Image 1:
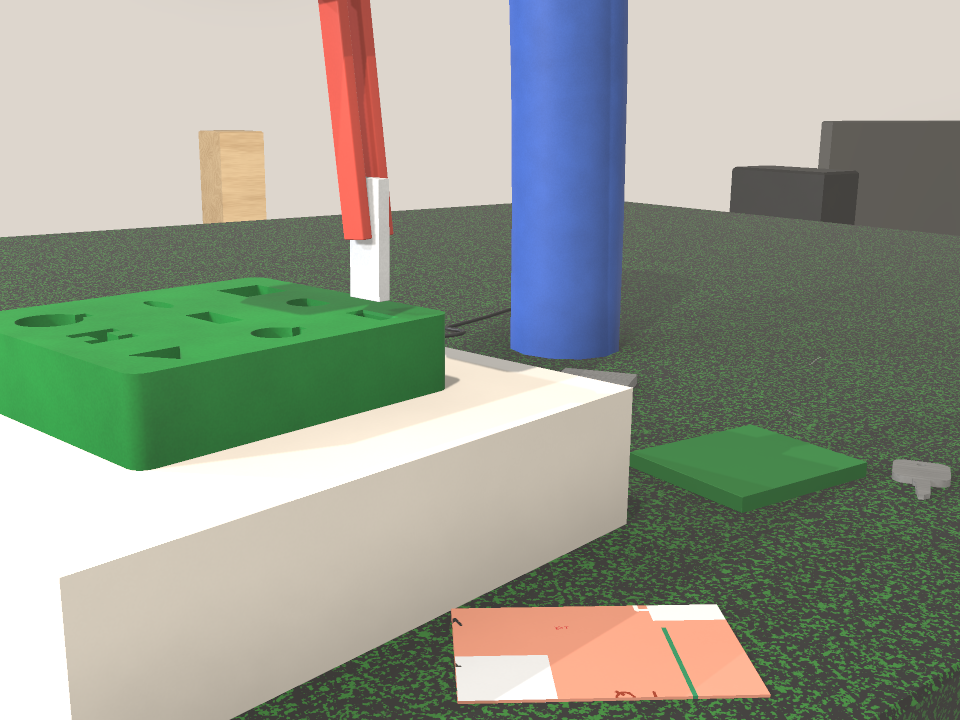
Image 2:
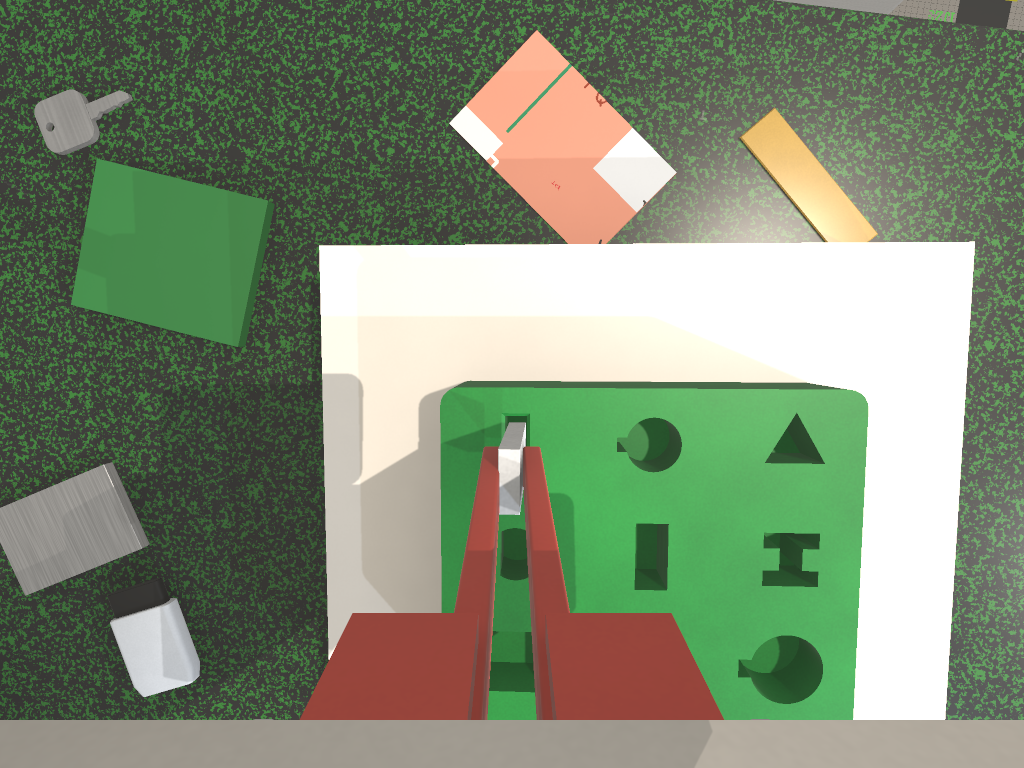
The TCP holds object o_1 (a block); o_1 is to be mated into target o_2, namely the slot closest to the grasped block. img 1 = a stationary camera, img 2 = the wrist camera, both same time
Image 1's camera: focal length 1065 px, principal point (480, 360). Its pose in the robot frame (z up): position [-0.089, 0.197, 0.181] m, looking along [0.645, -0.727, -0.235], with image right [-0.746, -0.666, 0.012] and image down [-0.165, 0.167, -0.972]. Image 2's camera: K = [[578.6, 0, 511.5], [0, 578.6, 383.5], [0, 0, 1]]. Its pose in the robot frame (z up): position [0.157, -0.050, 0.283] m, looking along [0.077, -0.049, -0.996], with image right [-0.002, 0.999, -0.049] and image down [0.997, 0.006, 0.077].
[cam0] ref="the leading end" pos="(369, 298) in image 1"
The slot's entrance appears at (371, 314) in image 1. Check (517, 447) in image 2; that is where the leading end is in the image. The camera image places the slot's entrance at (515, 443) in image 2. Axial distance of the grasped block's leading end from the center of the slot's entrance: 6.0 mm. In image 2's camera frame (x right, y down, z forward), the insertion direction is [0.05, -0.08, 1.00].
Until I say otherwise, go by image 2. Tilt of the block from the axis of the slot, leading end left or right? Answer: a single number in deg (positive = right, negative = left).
0
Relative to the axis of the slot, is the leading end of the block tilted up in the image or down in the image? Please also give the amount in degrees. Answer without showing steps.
0 degrees
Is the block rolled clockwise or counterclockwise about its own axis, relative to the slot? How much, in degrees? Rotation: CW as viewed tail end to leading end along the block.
0 degrees
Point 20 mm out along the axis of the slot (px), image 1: (371, 259)
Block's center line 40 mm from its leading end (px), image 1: (368, 185)
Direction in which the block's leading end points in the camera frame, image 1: [-0.02, 0.97, 0.23]
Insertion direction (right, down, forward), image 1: [-0.01, 0.97, 0.23]
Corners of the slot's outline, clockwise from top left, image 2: (504, 416), (526, 416), (526, 470), (504, 470)
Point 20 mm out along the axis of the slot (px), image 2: (512, 456)
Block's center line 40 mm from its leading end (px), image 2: (509, 479)
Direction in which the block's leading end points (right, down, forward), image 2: [0.05, -0.08, 1.00]
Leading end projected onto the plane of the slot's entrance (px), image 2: (518, 443)
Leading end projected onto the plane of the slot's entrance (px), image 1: (370, 315)
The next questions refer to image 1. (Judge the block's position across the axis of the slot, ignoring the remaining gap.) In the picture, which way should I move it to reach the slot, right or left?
right
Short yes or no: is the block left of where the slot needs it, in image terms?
Yes
